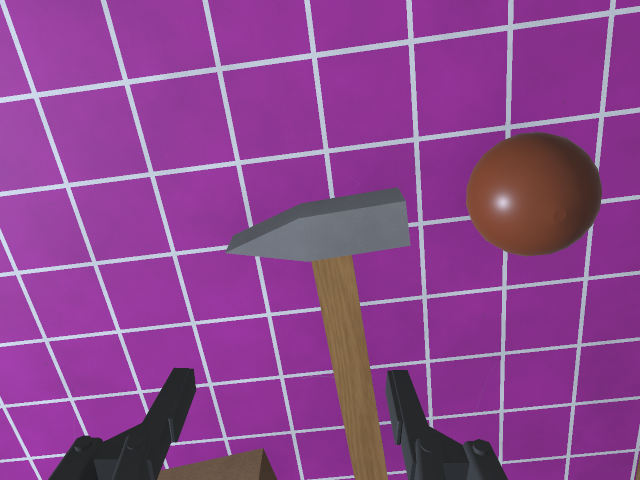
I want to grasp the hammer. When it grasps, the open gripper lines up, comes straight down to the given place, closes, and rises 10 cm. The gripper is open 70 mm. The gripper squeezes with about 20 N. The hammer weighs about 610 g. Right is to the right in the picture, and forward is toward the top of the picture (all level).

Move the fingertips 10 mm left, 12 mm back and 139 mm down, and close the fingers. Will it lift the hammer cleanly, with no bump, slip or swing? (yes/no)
no
